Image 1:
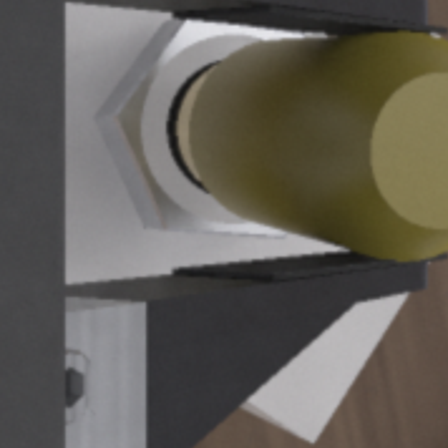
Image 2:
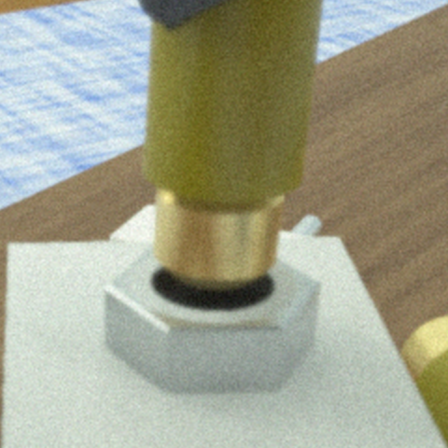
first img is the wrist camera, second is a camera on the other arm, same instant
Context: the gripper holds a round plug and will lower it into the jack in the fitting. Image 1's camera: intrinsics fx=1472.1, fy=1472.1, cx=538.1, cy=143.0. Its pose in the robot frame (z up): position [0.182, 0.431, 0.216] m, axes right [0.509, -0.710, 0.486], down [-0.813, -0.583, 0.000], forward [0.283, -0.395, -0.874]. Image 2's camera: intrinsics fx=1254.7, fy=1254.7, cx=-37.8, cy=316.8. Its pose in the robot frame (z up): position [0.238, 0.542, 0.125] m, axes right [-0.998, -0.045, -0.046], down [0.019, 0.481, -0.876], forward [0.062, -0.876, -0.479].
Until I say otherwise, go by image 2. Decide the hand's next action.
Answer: It's lined up and straight, so guide it straight in.
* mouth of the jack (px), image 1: (236, 129)
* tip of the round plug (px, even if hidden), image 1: (241, 128)
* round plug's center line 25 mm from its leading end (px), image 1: (317, 136)
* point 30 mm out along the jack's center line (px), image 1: (327, 126)
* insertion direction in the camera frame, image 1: [-0.49, 0.00, 0.87]
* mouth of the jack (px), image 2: (212, 282)
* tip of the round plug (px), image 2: (212, 270)
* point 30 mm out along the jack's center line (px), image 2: (224, 68)
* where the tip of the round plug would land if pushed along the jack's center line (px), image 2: (212, 283)
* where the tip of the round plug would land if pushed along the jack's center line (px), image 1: (236, 128)
